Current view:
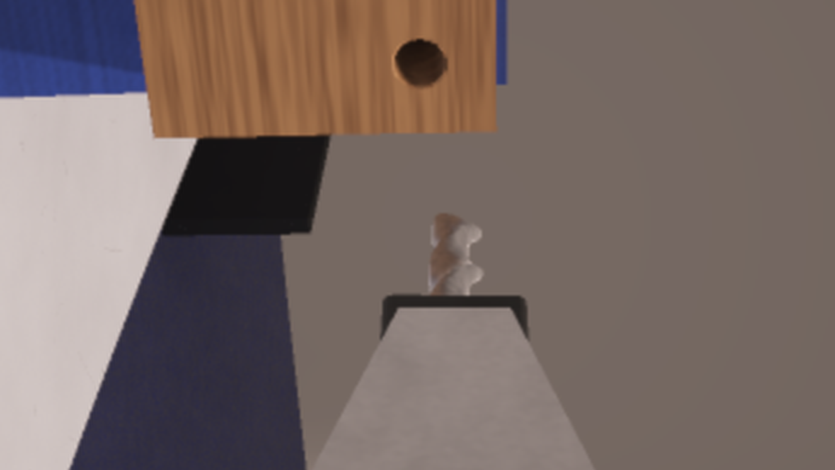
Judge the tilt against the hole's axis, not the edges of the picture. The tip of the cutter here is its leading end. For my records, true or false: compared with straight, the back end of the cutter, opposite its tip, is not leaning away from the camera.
True
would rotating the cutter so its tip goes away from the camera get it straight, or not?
no
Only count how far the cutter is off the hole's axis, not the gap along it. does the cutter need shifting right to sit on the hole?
no
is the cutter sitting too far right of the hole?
yes
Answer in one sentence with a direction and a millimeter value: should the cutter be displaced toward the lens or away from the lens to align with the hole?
It should be displaced 10 mm toward the lens.
